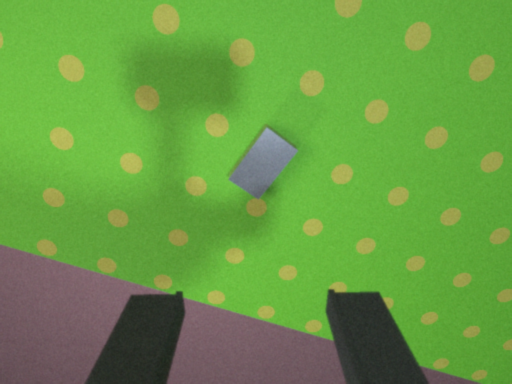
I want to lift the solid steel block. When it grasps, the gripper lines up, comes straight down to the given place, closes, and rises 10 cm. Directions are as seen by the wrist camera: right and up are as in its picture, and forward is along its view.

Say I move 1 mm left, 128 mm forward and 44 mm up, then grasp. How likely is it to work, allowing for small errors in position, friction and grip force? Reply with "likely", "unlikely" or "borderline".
likely

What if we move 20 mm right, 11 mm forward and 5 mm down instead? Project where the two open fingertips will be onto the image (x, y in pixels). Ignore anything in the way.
(250, 303) and (376, 302)

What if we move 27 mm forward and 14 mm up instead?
(201, 240) and (310, 239)
